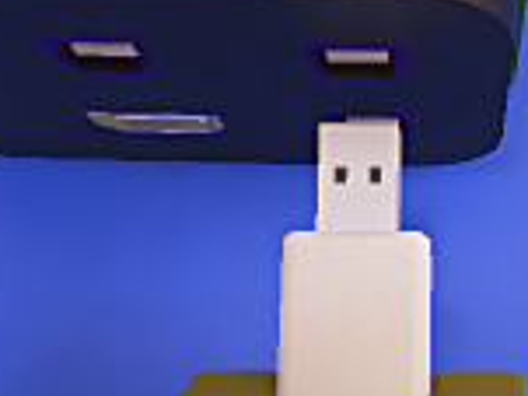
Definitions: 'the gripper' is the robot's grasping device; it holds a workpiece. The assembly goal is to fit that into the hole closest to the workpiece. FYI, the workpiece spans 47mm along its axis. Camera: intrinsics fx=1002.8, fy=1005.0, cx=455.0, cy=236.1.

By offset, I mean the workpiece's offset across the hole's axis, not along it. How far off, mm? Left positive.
-1 mm
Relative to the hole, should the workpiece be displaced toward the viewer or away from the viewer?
Toward the viewer
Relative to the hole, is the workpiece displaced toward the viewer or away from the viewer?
Away from the viewer
